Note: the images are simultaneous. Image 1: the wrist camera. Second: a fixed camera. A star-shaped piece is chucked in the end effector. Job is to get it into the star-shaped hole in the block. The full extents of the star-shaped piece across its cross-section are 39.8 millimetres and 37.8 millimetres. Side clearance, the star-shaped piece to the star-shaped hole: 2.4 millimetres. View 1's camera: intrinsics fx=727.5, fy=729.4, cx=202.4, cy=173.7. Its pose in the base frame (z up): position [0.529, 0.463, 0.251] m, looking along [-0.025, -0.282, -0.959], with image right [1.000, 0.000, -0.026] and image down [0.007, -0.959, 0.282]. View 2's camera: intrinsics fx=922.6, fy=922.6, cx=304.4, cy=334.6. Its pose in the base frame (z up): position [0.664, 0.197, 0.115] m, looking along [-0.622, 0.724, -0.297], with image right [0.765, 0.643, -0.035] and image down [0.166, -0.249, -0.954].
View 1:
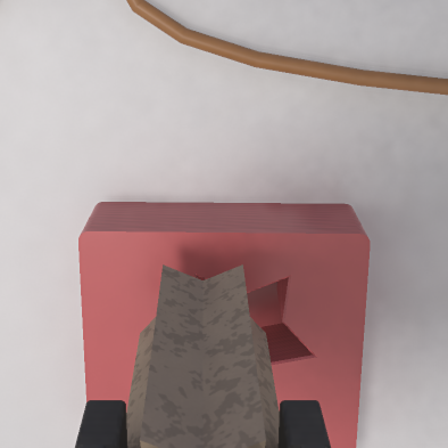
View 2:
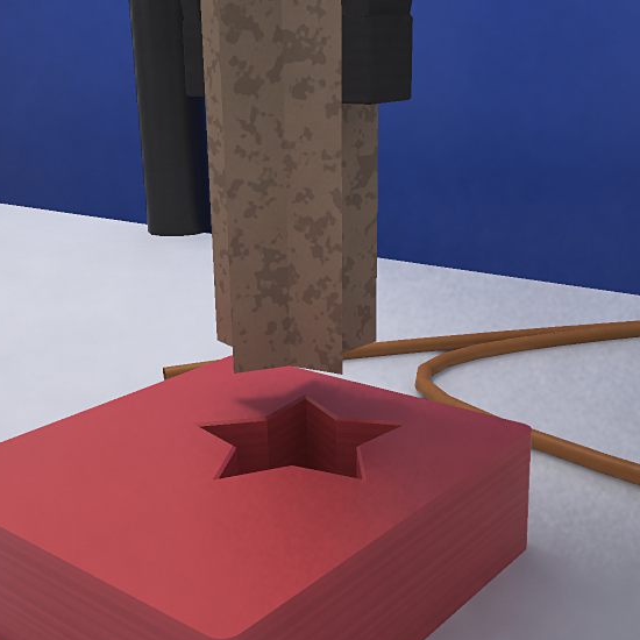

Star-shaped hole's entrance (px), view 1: [242, 334]
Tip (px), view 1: [202, 314]
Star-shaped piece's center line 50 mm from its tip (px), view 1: [202, 409]
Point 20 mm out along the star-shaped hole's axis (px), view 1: [243, 365]
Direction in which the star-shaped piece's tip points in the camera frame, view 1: [0.00, -0.28, 0.96]
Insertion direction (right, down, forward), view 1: [0.03, -0.28, 0.96]
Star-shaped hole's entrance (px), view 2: [297, 437]
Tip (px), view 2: [294, 349]
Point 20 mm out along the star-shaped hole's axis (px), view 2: [294, 353]
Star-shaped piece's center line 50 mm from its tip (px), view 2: [289, 139]
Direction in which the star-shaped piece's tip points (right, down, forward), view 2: [0.02, 0.95, 0.32]
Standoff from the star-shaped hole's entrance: 15 mm
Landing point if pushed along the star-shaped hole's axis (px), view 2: [296, 405]
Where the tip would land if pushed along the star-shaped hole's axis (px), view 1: [204, 294]
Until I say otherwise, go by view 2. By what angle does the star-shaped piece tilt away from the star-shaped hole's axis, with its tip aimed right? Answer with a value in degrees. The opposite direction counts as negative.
-1
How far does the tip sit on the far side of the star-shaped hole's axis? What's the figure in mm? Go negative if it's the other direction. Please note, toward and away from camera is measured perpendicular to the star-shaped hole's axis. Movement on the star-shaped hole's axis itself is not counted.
+19
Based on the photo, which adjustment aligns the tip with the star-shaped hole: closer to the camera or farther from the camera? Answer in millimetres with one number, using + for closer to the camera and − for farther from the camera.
+19
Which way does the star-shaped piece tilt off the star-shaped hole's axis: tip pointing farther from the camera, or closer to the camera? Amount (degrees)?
Farther, 1 degree
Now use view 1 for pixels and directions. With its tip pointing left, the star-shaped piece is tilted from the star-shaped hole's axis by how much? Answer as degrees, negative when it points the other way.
+2
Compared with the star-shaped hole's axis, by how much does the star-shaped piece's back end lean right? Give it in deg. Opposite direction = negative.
+2
